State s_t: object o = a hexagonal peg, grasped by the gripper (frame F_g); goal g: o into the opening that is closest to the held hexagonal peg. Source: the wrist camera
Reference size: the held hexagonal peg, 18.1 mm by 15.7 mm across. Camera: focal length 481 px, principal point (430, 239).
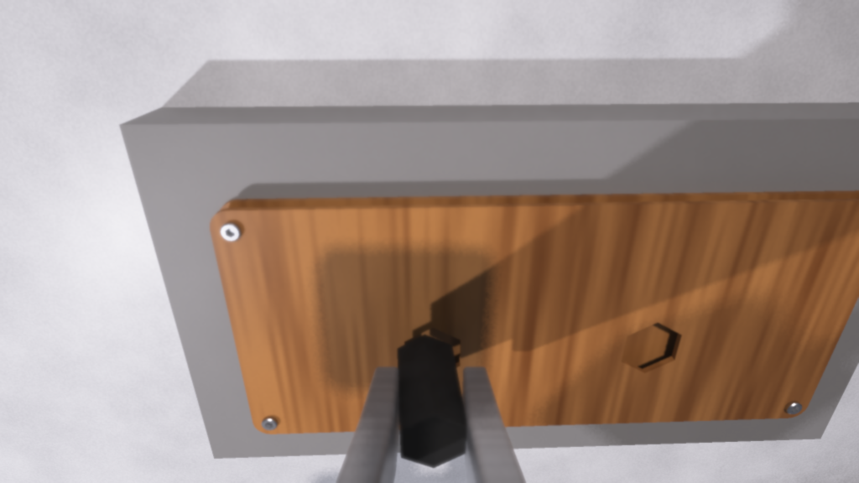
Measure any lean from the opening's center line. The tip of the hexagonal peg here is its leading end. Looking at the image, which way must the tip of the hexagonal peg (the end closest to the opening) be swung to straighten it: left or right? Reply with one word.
right
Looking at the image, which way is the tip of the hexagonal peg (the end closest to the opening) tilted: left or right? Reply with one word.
left
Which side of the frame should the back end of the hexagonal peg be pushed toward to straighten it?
Left
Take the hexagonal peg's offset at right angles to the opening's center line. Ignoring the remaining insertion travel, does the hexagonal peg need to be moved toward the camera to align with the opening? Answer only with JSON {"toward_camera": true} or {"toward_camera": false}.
{"toward_camera": false}
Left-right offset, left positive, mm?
2.4 mm
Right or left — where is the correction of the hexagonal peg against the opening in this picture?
Right
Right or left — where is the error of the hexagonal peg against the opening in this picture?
Left
